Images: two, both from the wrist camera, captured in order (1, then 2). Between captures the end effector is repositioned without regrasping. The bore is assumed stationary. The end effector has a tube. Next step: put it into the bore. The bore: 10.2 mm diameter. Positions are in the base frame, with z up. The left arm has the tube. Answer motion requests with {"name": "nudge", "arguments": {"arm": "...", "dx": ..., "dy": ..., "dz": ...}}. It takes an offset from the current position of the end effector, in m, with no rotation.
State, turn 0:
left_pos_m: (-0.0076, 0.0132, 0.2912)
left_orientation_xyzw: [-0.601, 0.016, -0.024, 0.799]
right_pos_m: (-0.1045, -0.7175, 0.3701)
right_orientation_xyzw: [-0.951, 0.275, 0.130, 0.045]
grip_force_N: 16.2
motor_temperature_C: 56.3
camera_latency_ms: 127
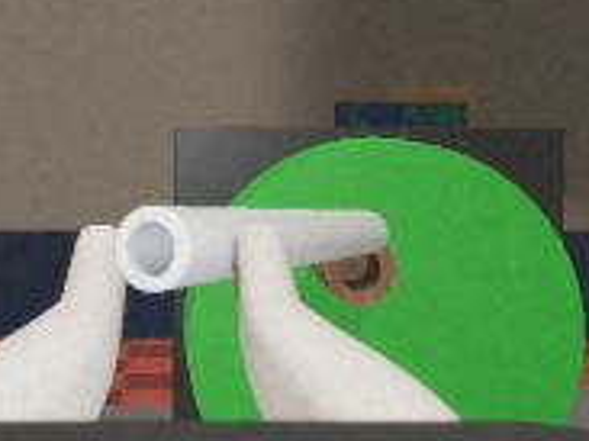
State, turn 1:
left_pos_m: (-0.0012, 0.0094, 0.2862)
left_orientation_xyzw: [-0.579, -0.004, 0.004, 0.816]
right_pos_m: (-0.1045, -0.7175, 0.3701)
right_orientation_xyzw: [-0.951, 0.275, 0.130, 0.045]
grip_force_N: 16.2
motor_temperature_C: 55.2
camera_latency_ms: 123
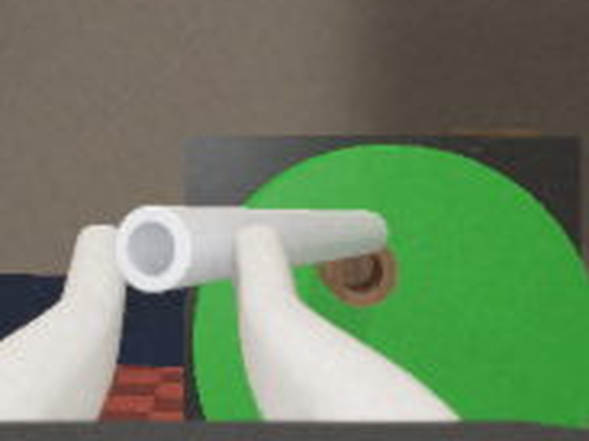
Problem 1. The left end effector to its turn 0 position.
{"name": "nudge", "arguments": {"arm": "left", "dx": -0.0064, "dy": 0.0038, "dz": 0.0050}}
